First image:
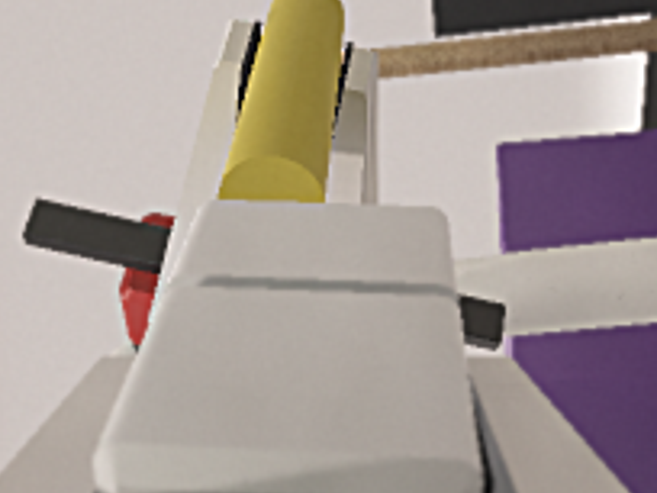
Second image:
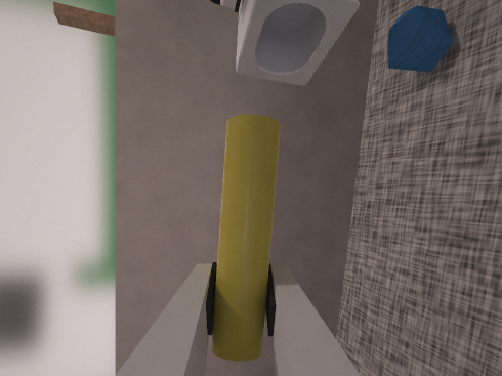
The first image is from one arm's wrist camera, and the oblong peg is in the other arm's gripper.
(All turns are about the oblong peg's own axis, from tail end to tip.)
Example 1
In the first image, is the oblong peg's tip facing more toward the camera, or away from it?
toward

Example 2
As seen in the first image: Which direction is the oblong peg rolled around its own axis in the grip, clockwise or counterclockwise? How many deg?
clockwise, 1°
